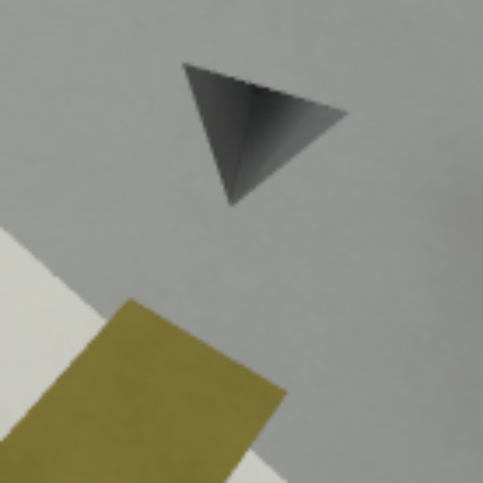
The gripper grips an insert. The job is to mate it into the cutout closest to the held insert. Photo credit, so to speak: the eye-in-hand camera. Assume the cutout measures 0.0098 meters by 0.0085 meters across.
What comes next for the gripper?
Swing the insert's rear end 18.2° to the right, pivoting on its tip. Then guide it straight in.
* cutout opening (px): [253, 128]
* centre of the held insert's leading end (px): [194, 383]
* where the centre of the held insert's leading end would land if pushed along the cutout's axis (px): [249, 131]
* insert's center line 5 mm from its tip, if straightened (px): [177, 463]
